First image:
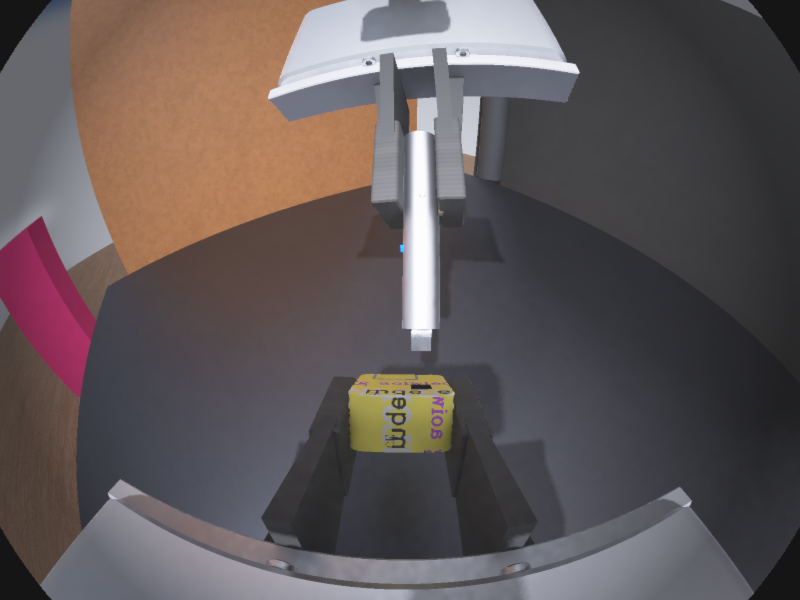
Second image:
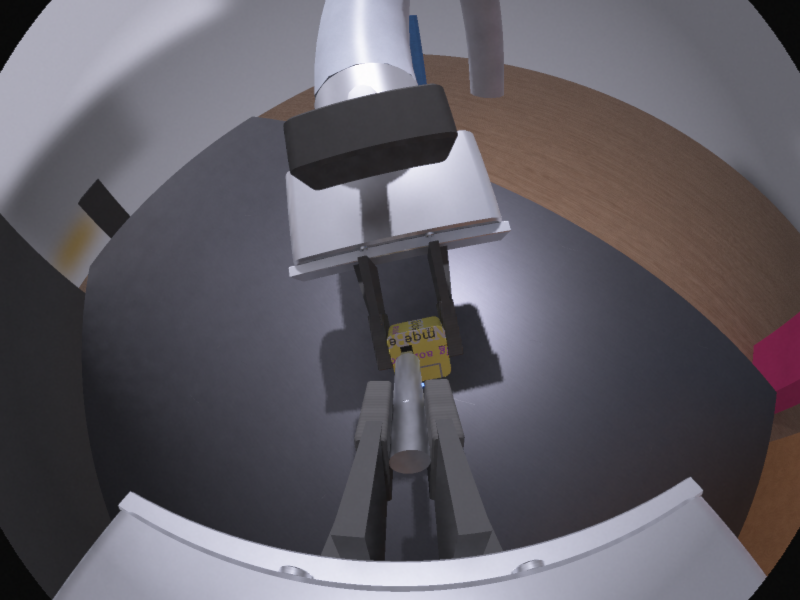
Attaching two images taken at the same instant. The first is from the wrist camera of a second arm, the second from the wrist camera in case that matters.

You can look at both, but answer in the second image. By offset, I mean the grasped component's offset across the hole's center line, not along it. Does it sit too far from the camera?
No.
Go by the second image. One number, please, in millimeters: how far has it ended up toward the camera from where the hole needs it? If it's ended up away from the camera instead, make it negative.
+1.9 mm
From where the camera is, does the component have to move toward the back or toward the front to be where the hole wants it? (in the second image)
back
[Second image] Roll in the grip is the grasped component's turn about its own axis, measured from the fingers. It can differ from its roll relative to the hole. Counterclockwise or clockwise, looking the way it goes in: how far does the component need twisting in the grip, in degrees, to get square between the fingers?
clockwise, 10 degrees
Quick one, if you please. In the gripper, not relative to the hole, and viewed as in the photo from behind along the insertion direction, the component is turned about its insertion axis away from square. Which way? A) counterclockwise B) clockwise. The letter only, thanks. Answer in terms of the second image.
A
